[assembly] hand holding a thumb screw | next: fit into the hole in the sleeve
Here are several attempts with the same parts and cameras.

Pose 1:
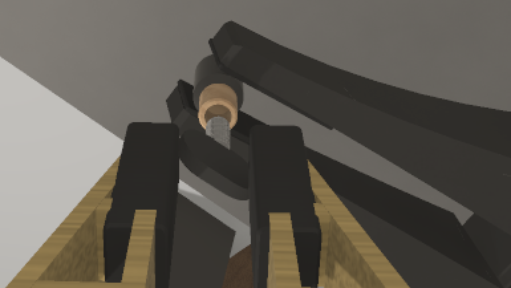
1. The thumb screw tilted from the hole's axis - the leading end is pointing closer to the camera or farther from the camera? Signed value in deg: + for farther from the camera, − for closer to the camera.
0

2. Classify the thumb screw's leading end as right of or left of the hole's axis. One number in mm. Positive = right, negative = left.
0

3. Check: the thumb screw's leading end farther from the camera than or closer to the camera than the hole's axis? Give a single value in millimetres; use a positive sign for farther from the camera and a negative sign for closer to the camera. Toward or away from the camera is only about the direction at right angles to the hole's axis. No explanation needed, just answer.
0

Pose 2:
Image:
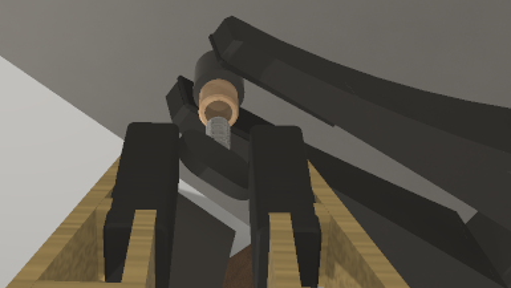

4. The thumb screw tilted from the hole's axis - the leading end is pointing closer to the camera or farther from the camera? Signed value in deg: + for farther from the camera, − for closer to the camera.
0

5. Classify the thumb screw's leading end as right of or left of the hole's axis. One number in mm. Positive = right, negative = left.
0

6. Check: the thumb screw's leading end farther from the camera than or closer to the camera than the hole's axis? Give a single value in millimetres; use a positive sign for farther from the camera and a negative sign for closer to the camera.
2

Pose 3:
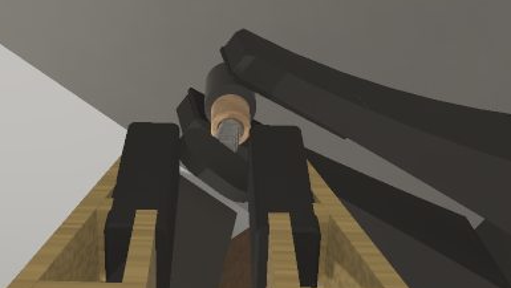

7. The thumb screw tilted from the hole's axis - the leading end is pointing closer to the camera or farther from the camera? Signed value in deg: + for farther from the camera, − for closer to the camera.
4

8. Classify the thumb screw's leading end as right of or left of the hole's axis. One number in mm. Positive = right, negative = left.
0

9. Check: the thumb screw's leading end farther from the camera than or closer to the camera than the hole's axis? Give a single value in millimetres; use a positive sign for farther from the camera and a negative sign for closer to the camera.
0

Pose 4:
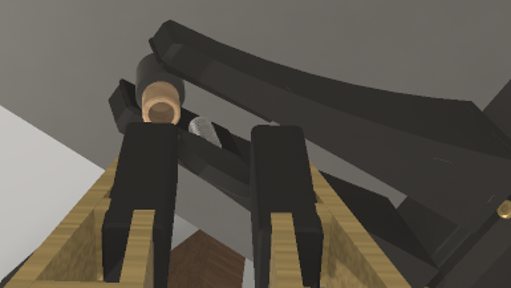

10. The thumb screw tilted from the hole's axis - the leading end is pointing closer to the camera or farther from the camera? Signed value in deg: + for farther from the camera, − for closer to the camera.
-1

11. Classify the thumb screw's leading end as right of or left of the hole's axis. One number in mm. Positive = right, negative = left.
8

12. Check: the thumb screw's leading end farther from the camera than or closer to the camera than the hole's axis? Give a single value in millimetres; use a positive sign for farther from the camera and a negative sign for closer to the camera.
-1

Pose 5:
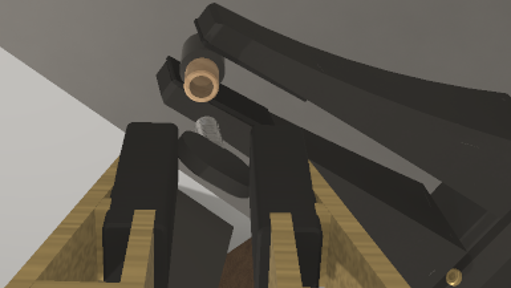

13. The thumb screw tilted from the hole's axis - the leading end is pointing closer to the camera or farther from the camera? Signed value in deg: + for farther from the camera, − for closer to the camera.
0

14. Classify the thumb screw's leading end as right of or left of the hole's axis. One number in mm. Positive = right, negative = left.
1

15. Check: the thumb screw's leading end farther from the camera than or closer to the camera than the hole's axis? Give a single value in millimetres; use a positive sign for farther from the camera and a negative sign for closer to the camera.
-3

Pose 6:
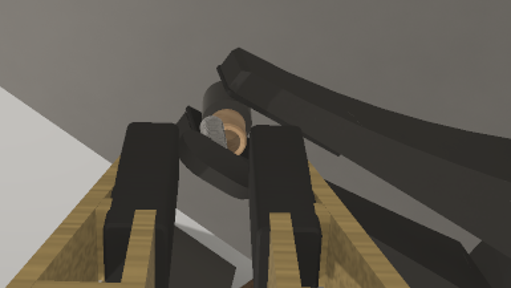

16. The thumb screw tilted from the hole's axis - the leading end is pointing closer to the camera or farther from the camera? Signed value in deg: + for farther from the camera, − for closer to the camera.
-3

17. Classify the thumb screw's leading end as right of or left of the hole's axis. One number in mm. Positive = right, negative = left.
-3

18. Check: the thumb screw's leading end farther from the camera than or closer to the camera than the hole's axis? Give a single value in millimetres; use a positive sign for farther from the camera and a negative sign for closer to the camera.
-5

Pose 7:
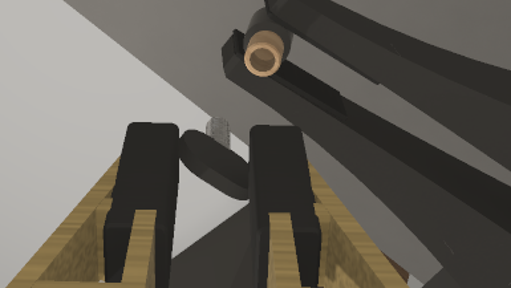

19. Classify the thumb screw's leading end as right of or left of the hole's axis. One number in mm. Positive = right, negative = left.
-5

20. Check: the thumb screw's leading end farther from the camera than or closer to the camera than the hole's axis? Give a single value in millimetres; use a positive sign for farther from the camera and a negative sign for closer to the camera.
8

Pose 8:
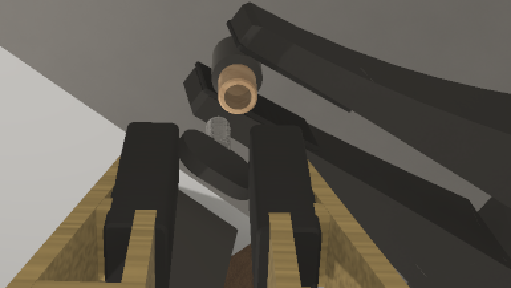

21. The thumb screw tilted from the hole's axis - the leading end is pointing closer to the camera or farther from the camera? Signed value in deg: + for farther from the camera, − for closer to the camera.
0

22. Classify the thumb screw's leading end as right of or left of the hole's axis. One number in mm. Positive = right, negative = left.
-4

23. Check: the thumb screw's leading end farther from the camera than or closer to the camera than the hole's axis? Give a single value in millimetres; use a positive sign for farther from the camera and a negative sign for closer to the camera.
4
